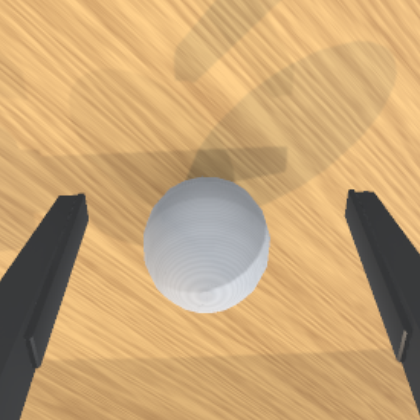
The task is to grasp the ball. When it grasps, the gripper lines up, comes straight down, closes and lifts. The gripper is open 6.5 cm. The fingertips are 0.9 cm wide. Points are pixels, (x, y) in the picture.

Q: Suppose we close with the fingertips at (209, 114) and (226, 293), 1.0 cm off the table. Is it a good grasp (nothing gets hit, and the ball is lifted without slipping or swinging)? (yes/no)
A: yes
